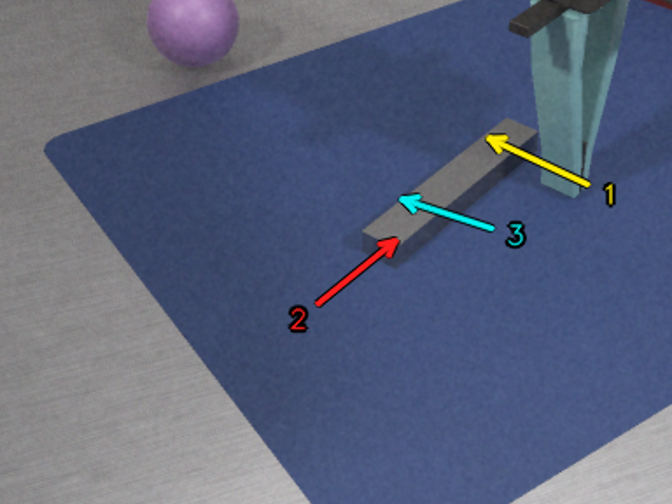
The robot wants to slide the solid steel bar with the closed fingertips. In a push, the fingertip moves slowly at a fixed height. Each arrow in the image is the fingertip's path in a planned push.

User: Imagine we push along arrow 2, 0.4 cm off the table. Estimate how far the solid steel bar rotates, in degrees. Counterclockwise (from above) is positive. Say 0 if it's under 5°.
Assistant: 0
